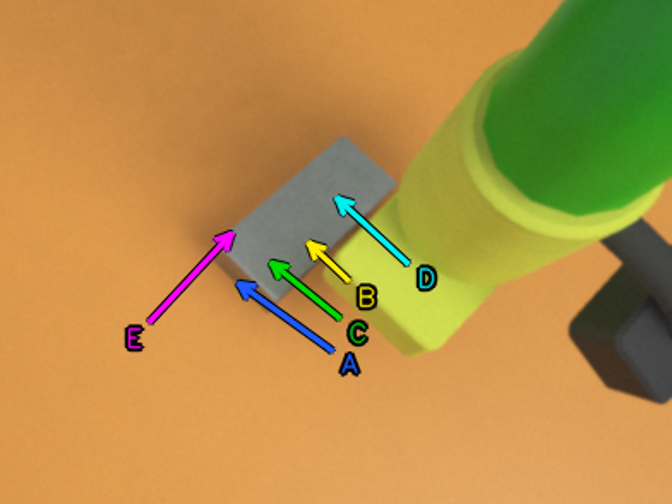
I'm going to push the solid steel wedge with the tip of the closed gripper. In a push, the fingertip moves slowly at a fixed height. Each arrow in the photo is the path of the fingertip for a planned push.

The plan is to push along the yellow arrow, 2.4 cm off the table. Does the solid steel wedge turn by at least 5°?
No
